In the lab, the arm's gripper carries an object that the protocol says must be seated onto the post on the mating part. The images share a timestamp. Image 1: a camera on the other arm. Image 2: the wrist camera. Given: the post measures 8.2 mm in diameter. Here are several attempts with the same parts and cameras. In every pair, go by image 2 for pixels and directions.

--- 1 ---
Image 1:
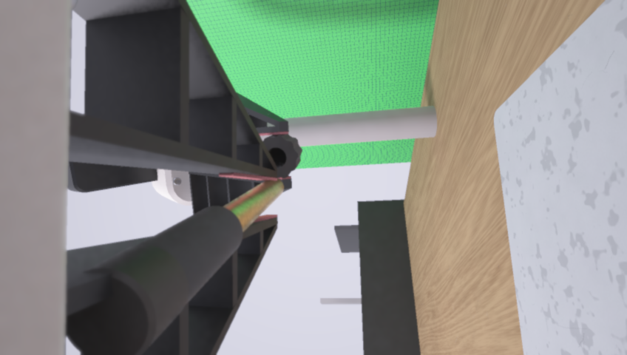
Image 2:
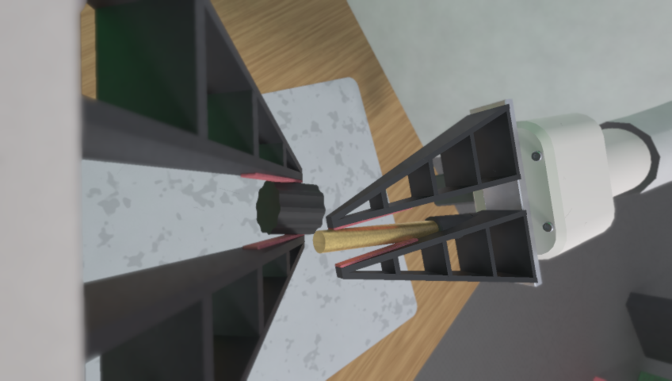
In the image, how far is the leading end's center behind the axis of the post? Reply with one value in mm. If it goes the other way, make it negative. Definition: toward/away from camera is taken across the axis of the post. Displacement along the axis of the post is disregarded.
0.4

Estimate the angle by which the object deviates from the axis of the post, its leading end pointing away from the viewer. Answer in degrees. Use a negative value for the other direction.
1

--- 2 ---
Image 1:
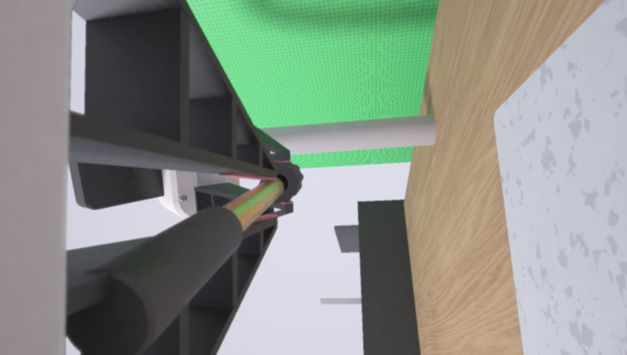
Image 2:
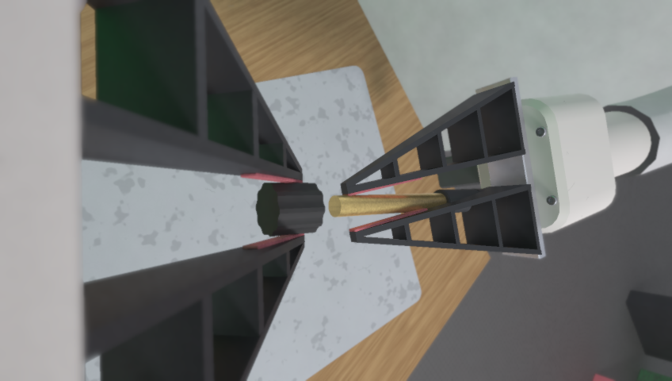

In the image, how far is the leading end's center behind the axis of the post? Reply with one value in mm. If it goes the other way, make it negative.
0.0

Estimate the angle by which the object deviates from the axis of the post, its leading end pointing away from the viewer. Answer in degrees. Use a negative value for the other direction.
0

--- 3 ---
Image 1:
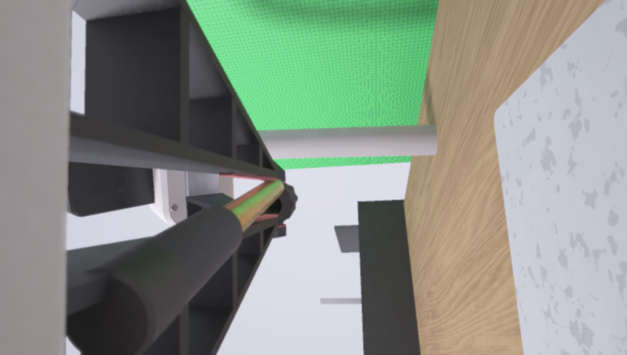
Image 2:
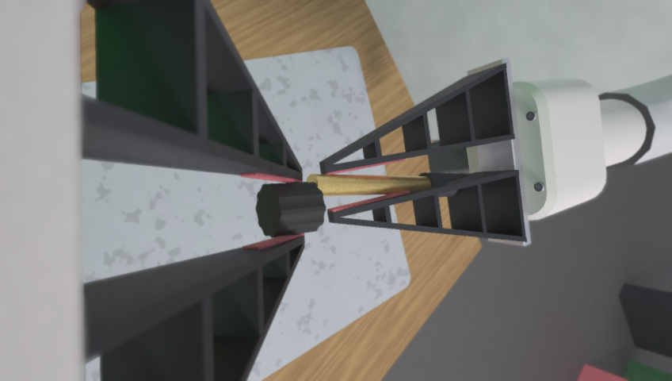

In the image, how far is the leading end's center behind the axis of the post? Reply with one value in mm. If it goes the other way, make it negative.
-1.5

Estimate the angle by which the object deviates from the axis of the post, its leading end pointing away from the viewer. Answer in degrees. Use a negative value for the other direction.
2
